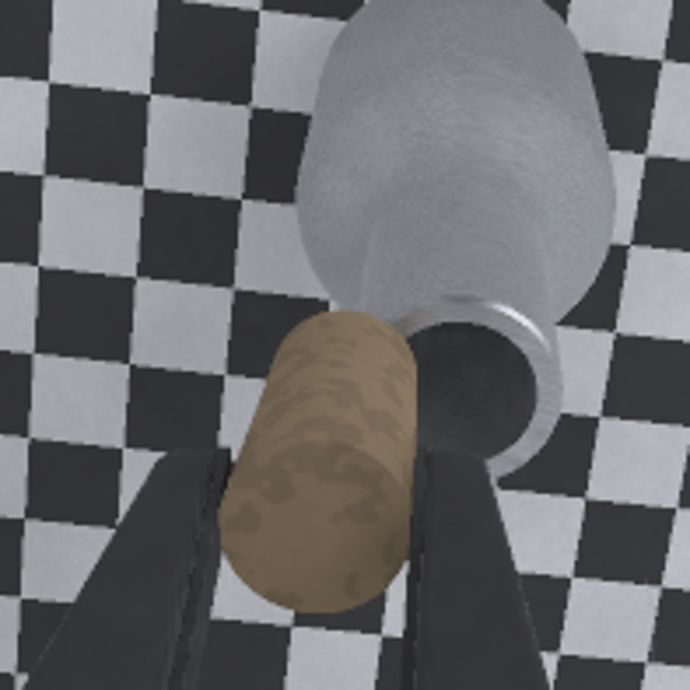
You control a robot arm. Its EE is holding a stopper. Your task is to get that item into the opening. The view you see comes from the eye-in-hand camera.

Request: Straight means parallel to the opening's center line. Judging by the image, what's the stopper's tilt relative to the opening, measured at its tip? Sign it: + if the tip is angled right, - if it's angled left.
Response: 1.5°
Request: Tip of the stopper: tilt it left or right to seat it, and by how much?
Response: Left by 1.5°
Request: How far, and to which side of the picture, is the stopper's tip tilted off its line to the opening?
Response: 1.5° to the right
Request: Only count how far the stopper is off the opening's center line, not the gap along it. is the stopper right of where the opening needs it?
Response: no
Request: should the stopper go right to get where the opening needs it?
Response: yes
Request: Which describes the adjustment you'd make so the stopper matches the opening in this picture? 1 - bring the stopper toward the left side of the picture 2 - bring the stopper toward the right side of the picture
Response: 2
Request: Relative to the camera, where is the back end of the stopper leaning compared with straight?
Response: Toward the camera
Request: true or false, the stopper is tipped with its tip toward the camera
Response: false
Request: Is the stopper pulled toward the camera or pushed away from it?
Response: pulled
